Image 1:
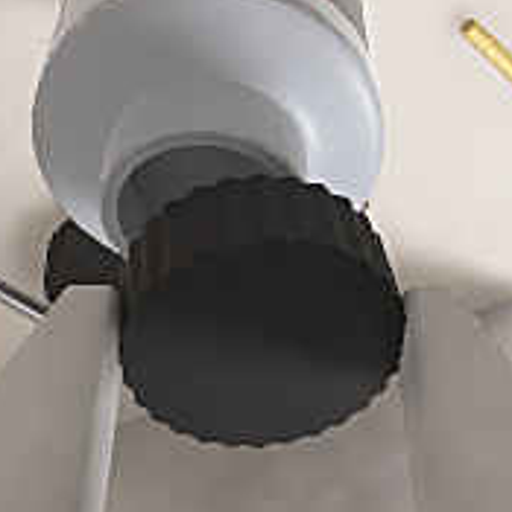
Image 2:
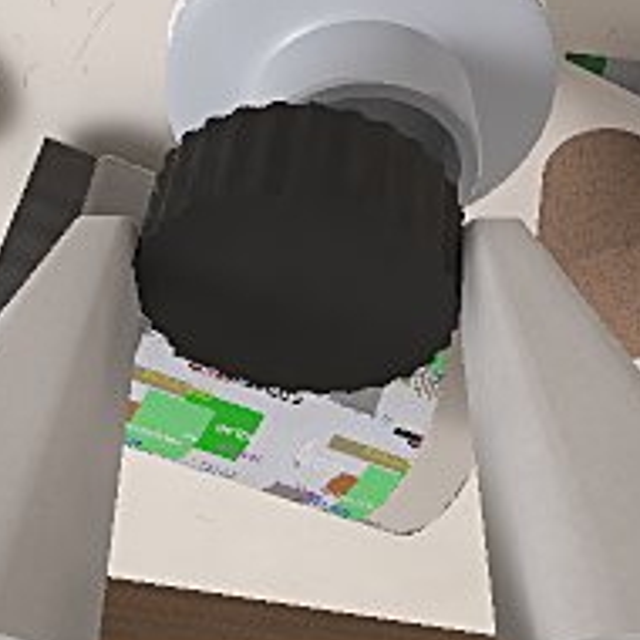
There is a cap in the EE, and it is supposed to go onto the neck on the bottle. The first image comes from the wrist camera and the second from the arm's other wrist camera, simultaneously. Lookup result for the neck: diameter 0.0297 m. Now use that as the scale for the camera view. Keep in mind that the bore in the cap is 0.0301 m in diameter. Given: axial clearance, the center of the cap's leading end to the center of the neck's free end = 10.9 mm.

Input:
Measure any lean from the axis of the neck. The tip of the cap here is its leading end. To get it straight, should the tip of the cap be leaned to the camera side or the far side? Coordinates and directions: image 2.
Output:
Lean it 4° to the far side.
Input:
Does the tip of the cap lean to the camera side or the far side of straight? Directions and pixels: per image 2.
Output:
It leans to the camera side, by 4°.
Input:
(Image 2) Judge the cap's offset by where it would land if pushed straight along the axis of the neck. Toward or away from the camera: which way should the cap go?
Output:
Away from the camera
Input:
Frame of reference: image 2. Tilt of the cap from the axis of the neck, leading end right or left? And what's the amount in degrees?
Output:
right, 7°
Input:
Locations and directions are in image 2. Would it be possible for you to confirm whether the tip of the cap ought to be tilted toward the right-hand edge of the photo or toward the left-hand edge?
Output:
It ought to be tilted toward the left-hand edge.
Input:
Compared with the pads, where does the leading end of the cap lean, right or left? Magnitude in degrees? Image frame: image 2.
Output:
right, 7°
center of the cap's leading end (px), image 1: [254, 286]
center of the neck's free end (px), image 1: [204, 216]
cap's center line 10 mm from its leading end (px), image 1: [262, 337]
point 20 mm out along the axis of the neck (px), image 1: [196, 319]
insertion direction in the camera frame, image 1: [0.00, -0.71, 0.70]
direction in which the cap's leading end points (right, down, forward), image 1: [-0.11, -0.65, 0.75]
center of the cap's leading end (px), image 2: [307, 216]
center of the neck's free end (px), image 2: [363, 173]
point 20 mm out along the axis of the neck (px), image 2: [370, 293]
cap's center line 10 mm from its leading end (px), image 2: [297, 284]
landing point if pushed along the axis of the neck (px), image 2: [307, 154]
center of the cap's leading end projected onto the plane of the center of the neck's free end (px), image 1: [254, 233]
